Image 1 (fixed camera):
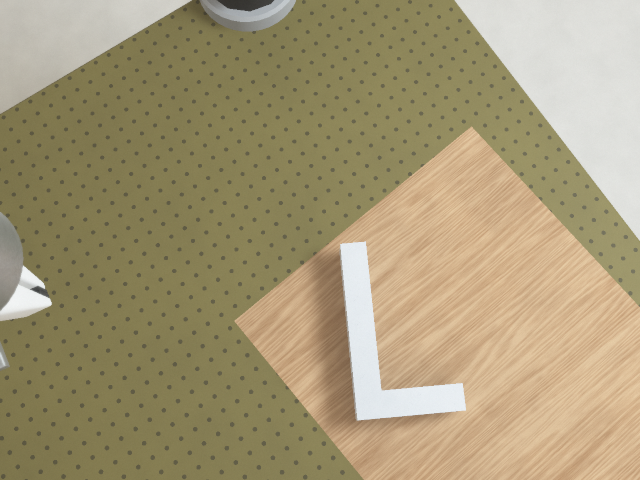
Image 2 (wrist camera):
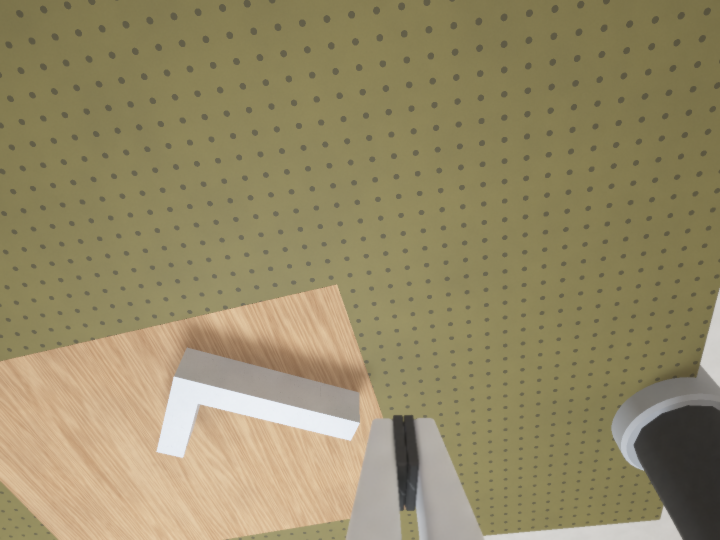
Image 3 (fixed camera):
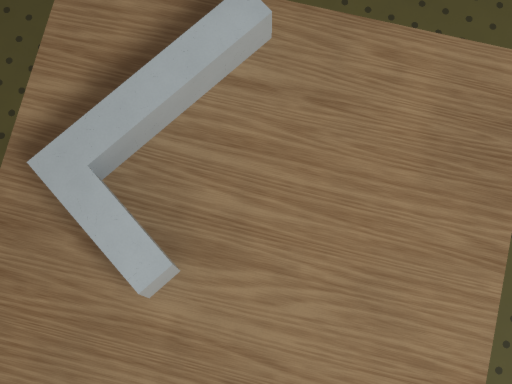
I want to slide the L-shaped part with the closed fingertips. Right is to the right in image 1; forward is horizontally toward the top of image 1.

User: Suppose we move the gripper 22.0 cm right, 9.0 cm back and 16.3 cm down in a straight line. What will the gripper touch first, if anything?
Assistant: Nothing
